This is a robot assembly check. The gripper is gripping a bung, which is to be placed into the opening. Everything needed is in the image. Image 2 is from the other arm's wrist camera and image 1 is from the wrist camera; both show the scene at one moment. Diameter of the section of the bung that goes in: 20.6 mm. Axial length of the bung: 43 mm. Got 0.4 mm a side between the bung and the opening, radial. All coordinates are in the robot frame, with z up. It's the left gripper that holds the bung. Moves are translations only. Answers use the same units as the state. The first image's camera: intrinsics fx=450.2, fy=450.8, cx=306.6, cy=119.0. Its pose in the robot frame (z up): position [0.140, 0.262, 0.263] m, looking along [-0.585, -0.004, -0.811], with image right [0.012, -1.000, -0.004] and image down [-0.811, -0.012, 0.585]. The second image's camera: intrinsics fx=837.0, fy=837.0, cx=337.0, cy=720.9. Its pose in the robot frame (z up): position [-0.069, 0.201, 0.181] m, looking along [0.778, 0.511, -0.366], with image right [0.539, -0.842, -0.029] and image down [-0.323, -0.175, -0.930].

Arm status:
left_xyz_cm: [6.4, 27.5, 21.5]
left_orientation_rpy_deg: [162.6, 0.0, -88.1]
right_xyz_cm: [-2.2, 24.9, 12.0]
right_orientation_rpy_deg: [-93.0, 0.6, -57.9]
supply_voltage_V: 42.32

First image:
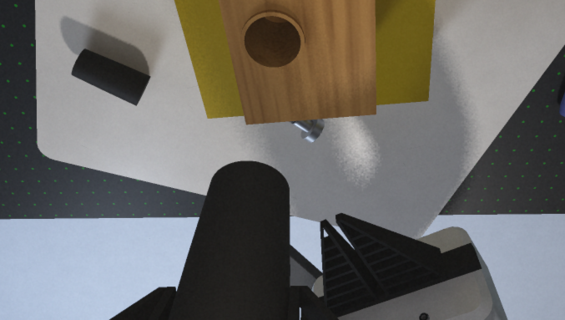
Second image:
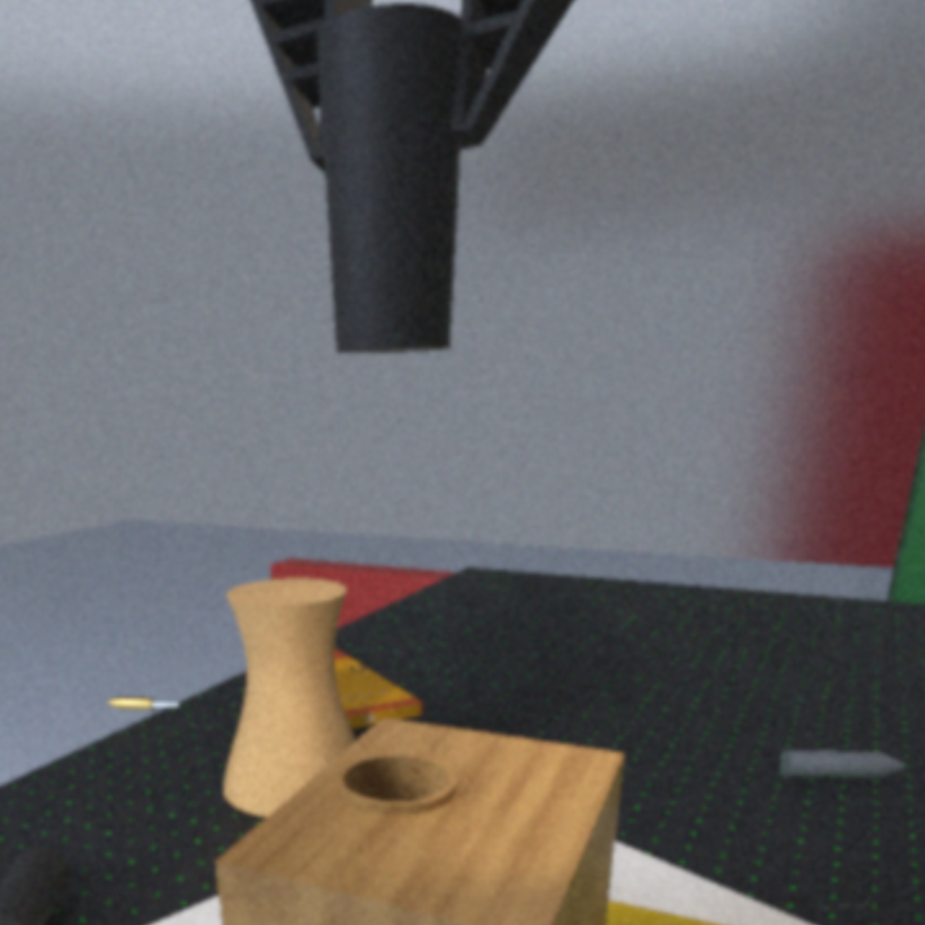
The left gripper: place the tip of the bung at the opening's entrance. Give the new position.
[6.4, 27.5, 13.7]
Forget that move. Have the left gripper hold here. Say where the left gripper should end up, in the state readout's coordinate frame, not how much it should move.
[6.4, 27.5, 21.5]
